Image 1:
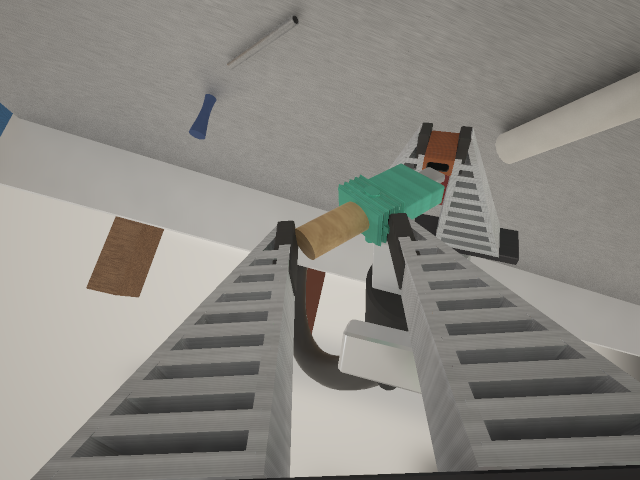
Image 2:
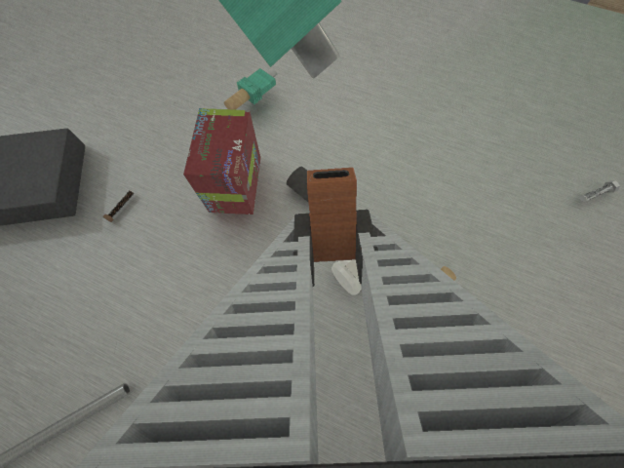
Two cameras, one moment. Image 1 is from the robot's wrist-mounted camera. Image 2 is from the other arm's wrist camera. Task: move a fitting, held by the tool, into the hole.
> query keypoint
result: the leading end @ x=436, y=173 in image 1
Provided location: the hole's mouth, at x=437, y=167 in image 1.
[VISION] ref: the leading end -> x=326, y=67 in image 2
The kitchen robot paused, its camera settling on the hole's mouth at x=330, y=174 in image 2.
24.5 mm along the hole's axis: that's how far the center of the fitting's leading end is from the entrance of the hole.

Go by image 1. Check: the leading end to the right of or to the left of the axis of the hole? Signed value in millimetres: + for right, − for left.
+0.1

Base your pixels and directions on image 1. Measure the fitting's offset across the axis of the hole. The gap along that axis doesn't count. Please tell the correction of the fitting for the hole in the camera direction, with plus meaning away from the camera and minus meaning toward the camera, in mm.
+11.2 mm

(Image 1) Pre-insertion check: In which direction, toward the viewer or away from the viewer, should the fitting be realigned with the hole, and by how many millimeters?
Away from the viewer, 11.2 mm

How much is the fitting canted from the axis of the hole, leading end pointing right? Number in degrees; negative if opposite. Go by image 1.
+34

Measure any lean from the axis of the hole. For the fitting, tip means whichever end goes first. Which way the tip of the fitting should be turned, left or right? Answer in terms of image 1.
It should be turned to the left.
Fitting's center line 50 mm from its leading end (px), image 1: x=332, y=229
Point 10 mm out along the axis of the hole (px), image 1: x=434, y=178
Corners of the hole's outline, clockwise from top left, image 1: x=427, y=162, x=448, y=164, x=447, y=171, x=426, y=168
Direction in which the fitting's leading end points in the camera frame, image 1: [0.82, -0.44, 0.38]
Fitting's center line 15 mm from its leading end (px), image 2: x=287, y=10
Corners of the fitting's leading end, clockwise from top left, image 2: x=313, y=76, x=339, y=54, x=340, y=56, x=313, y=79
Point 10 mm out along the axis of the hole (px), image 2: x=329, y=138
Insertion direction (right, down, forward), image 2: [0.07, 0.79, 0.61]
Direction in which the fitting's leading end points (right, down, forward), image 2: [0.61, 0.62, 0.50]
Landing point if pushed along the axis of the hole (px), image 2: x=329, y=157
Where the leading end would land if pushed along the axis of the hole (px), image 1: x=443, y=144

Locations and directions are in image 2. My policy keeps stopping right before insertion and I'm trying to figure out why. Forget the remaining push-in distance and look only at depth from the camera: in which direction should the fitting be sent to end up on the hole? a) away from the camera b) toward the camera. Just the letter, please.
b
